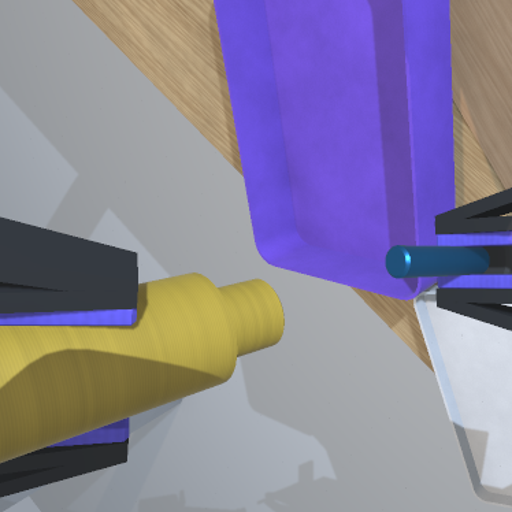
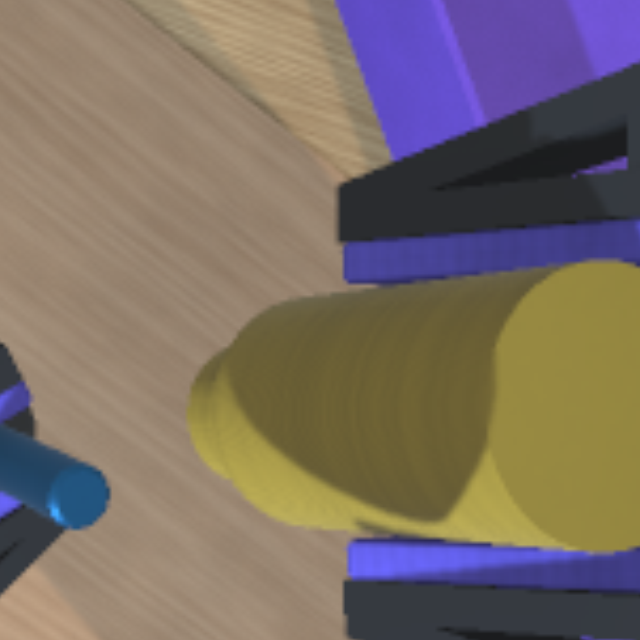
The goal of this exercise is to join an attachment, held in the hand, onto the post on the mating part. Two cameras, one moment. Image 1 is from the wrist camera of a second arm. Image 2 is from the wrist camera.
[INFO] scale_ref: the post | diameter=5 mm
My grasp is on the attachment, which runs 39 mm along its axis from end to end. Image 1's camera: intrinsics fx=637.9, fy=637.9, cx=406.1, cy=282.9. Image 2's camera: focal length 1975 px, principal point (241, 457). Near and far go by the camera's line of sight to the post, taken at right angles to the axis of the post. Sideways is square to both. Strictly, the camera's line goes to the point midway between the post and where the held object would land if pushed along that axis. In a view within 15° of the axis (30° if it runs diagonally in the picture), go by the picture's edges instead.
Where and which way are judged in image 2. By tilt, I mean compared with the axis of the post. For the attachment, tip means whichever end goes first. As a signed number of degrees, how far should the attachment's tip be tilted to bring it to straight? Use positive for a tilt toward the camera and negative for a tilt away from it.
+5°

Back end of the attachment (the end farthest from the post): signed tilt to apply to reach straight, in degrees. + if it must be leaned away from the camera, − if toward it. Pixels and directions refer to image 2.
5°

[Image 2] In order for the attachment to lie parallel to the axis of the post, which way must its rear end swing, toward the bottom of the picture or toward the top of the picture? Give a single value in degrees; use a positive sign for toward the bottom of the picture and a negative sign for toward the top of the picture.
9

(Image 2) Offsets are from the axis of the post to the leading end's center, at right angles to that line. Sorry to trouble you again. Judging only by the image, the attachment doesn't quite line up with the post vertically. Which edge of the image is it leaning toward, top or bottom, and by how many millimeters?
Top, 10 mm

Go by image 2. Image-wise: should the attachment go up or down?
Down
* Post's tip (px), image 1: (395, 261)
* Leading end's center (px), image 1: (264, 312)
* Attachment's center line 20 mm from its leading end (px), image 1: (117, 353)
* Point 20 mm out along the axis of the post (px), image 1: (292, 263)
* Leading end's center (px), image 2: (248, 413)
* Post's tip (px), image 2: (82, 498)
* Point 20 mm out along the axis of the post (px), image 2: (205, 560)
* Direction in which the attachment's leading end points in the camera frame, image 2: [-0.46, -0.01, 0.89]
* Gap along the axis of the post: 18 mm
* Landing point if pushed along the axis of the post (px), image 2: (130, 371)
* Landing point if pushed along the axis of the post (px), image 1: (359, 303)
